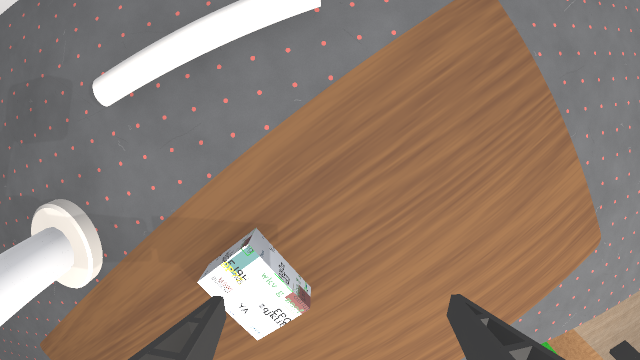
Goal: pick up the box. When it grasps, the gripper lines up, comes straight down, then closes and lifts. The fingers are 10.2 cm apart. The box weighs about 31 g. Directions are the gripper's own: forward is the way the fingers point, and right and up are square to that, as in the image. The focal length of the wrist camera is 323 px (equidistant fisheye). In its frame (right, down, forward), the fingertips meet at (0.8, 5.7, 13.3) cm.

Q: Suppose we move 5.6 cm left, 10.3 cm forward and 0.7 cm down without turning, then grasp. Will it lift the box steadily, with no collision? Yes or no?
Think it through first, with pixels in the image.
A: Open fingertips: (191, 233) and (323, 237)
Their height above the table: 1.7 cm
Way in: clear.
The fingers overlap it by 1.5 cm from their tips.
They meet a corner or a slope.
That's too steep for friction to hold.
Answer: No
